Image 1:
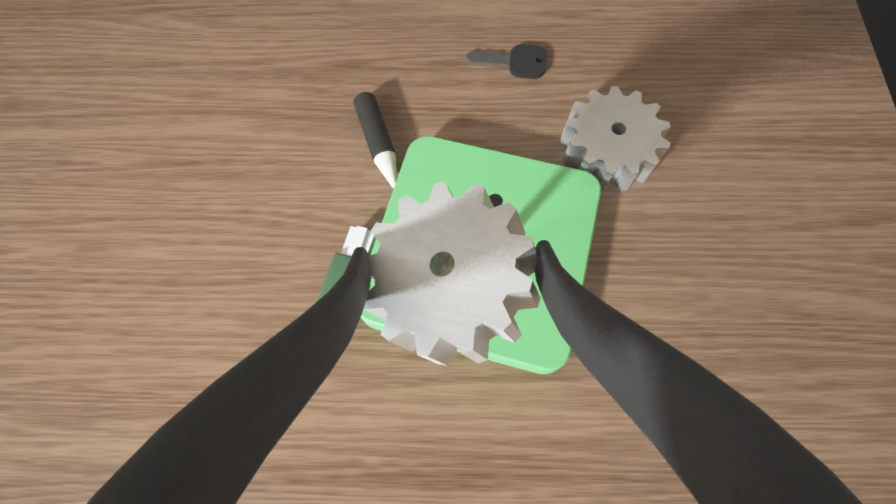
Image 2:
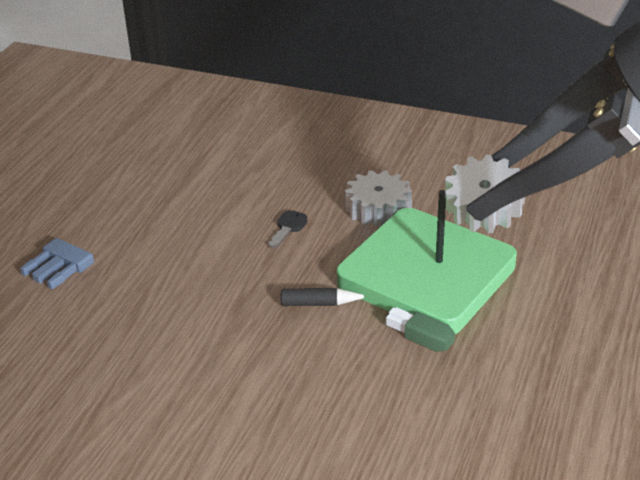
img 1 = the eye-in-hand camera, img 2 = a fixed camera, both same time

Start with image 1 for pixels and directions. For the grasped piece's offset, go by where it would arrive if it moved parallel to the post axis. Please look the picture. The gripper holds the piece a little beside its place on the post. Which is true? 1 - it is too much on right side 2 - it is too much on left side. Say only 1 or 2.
2
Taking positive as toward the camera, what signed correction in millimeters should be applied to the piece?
-31.1 mm
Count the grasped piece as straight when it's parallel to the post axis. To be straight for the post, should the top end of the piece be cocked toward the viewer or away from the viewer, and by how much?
Away from the viewer, 2°
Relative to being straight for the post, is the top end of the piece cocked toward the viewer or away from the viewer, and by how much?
Toward the viewer, 2°
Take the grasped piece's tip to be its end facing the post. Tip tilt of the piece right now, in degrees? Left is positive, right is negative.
-15°
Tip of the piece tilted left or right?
Right
